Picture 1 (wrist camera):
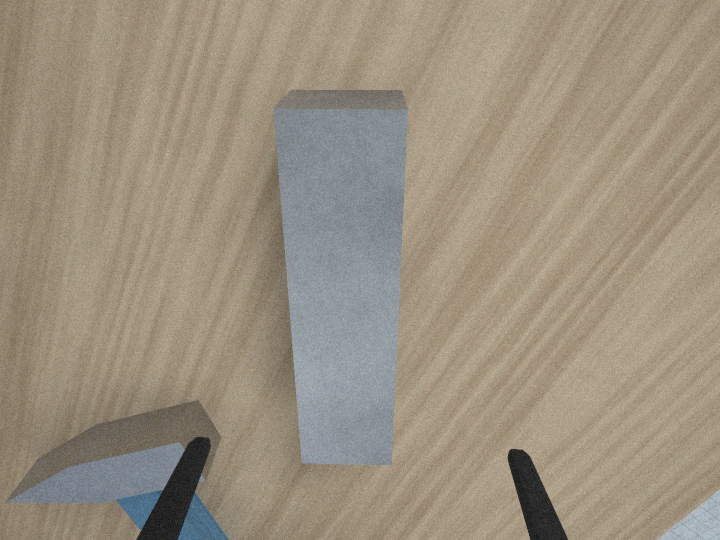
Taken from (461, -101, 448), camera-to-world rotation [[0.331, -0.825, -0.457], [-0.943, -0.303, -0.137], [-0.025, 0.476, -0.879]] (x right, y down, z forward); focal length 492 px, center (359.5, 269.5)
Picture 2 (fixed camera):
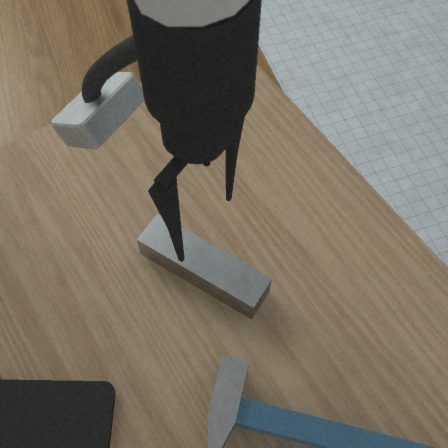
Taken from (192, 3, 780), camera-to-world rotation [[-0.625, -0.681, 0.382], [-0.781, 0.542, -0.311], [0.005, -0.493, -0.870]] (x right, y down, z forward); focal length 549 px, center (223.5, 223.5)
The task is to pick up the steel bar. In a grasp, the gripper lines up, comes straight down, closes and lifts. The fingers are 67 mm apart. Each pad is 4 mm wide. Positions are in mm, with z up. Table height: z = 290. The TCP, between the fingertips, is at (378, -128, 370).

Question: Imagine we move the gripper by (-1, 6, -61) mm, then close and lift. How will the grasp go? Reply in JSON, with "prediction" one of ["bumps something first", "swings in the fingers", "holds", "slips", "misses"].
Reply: {"prediction": "holds"}
